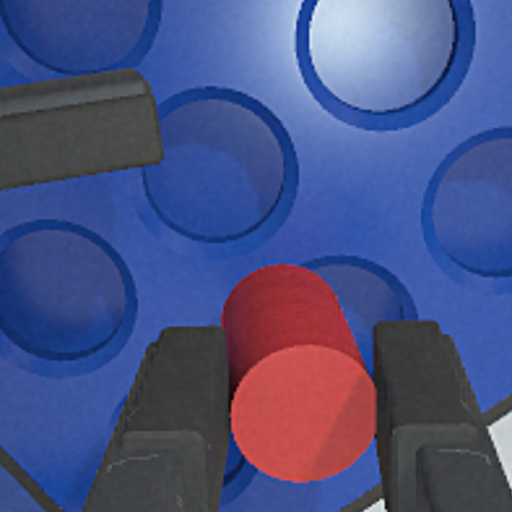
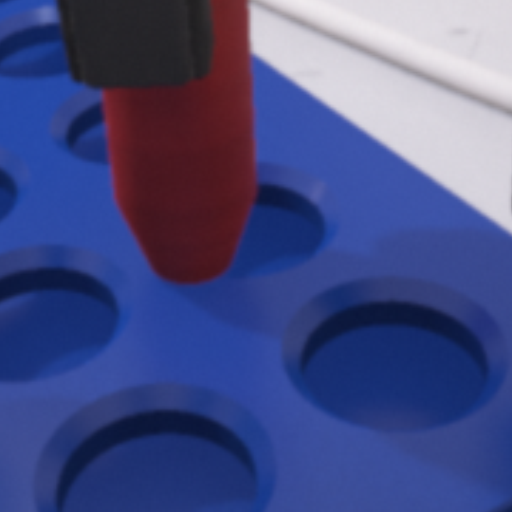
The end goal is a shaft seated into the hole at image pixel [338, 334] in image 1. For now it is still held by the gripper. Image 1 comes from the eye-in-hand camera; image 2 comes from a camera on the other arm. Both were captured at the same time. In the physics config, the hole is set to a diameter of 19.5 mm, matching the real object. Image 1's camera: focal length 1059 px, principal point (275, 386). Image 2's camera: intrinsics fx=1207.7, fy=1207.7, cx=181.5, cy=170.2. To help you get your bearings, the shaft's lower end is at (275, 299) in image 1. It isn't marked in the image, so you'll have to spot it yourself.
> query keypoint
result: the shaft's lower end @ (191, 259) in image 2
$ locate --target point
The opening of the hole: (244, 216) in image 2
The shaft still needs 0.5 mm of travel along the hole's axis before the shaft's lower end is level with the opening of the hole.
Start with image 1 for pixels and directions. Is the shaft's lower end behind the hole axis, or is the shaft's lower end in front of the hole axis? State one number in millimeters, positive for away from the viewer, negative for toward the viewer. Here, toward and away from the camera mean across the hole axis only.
-6.5

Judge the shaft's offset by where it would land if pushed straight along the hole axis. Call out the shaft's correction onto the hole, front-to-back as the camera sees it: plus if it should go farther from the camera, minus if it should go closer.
+6.5 mm

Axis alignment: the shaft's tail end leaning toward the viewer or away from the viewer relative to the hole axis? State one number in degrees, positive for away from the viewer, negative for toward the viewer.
1
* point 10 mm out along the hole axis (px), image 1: (343, 359)
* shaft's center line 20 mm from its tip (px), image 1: (288, 351)
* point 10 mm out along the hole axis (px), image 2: (239, 147)
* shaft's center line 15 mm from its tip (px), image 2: (182, 147)
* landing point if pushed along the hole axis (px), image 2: (191, 263)
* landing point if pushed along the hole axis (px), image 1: (275, 298)

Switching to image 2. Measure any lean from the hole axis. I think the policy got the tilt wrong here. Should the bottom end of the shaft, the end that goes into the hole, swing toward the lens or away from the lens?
away
